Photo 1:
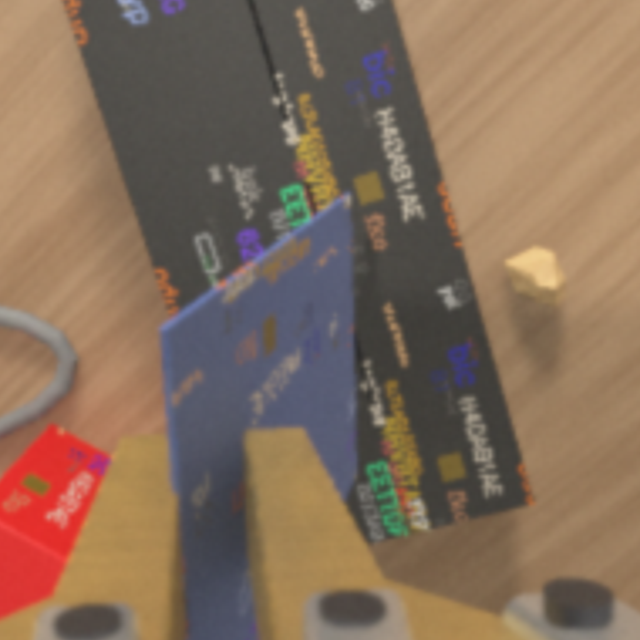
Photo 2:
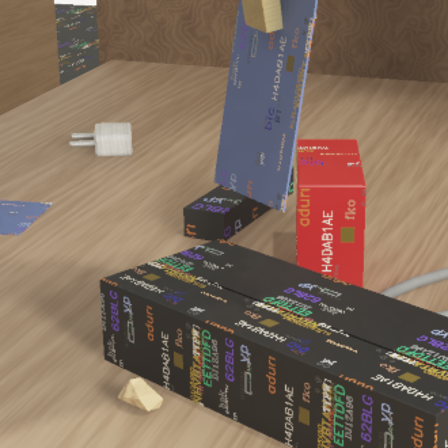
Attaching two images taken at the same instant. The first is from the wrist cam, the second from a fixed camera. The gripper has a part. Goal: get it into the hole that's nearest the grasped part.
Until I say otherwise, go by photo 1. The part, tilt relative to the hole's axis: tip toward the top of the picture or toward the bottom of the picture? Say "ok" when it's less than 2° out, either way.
Up
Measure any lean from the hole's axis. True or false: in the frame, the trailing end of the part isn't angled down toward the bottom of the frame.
False
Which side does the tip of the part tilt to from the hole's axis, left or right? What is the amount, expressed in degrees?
Right, 12°
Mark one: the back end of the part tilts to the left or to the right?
left
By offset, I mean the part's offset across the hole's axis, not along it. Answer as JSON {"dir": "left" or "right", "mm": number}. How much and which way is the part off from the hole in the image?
{"dir": "right", "mm": 2.1}
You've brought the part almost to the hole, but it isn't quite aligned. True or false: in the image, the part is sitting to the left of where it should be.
False
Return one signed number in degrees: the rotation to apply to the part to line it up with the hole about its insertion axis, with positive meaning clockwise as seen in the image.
-16
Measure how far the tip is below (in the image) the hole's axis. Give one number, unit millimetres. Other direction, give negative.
-0.6
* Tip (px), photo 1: (351, 339)
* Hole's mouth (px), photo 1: (341, 296)
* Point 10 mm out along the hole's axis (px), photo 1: (341, 305)
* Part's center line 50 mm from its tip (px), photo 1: (278, 445)
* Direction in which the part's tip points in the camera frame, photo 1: [0.31, -0.25, 0.92]
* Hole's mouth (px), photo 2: (252, 298)
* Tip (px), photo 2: (247, 196)
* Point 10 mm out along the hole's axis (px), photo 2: (252, 275)
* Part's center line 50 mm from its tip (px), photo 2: (266, 66)
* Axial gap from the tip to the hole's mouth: 43.1 mm
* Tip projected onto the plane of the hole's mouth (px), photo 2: (248, 299)
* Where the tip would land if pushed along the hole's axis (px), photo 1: (350, 294)
